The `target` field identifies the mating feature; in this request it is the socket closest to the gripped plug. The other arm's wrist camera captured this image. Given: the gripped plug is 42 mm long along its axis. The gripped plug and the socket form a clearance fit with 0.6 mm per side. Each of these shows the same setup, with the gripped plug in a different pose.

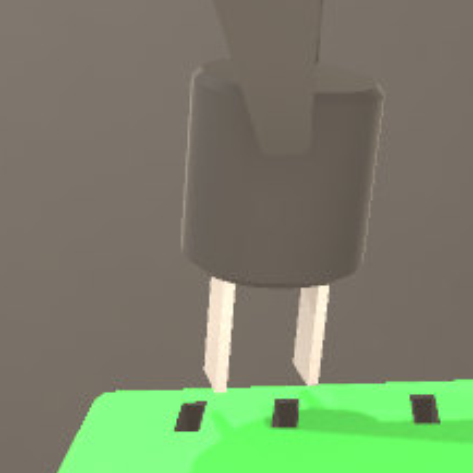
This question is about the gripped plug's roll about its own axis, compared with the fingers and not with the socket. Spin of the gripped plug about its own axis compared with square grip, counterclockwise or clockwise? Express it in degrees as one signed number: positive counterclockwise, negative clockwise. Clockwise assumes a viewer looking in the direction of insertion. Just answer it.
21
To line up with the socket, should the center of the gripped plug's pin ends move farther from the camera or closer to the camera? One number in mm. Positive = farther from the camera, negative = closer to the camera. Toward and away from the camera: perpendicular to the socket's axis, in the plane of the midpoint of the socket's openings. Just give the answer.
-2.7
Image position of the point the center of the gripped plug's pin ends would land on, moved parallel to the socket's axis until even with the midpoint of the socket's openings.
[262, 403]
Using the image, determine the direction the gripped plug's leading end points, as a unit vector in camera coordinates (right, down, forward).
[-0.11, 0.94, 0.32]

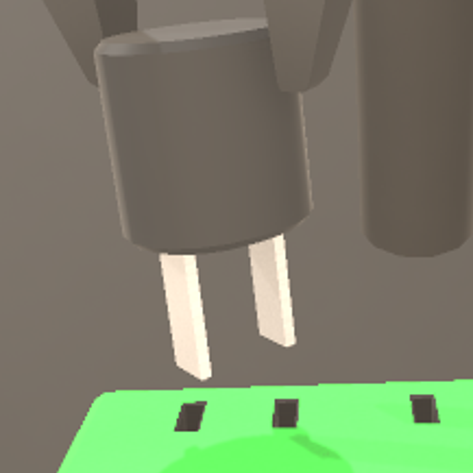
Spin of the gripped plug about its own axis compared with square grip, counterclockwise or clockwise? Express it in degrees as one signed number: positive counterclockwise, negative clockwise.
-28
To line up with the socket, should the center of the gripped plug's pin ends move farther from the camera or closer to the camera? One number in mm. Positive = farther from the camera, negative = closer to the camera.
1.7
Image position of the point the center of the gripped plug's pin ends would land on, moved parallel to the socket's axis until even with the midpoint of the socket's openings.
[241, 420]
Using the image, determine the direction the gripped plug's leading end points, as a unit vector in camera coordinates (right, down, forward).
[0.09, 0.95, 0.29]

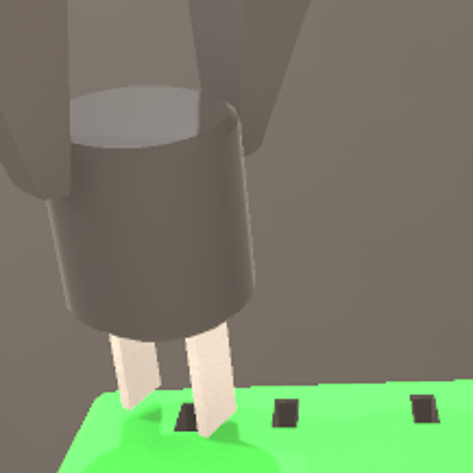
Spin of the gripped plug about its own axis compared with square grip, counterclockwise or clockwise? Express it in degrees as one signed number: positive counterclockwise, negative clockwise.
16
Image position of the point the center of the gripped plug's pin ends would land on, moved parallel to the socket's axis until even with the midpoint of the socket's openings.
[180, 418]
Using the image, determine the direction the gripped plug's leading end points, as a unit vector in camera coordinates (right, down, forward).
[0.05, 0.89, 0.45]
